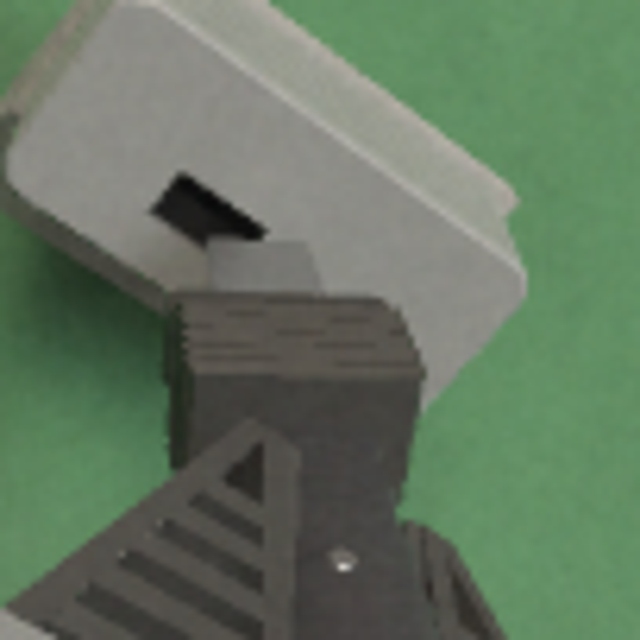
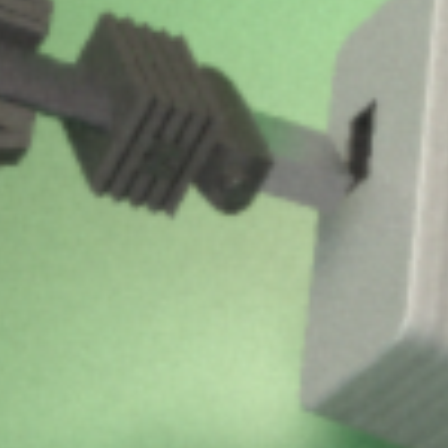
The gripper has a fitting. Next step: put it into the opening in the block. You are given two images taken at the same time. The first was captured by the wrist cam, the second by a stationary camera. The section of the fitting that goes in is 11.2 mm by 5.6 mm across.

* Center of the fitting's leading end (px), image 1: [255, 261]
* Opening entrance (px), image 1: [208, 222]
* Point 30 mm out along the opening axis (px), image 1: [199, 352]
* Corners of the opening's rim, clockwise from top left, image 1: [181, 173], [264, 230], [234, 268], [151, 213]
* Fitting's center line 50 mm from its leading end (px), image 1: [328, 548]
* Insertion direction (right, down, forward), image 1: [-0.07, -0.45, 0.89]
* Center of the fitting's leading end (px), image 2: [332, 174]
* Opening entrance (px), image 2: [359, 148]
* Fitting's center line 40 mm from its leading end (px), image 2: [61, 89]
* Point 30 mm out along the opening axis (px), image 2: [158, 66]
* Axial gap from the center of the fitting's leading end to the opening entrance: 3.9 mm
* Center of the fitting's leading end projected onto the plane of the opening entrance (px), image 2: [358, 184]
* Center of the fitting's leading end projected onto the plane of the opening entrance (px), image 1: [255, 246]
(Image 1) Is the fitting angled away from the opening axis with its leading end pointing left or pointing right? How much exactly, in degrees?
Left, 7 degrees
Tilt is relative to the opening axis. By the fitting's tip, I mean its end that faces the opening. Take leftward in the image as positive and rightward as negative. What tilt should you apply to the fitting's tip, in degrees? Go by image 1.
-7°
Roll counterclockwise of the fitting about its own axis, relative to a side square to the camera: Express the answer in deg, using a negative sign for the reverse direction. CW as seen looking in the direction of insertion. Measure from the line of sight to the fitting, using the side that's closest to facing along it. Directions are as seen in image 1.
-19
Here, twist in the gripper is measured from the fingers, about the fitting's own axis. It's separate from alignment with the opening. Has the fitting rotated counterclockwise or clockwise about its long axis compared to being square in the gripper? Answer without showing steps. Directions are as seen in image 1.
Counterclockwise
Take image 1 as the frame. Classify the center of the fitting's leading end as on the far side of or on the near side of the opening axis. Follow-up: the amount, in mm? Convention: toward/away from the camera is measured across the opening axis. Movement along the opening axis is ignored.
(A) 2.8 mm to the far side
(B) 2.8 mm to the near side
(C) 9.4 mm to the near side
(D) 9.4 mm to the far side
A
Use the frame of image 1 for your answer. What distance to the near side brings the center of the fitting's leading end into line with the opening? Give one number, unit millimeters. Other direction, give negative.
2.8
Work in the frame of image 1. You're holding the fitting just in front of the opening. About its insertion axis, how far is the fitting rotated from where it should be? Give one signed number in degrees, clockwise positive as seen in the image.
-31°
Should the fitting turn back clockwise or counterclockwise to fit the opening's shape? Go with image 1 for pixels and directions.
clockwise
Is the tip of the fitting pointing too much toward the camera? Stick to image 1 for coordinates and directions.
Yes
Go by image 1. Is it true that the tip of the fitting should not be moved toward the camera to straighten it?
Yes
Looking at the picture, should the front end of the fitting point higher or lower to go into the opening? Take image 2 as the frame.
lower
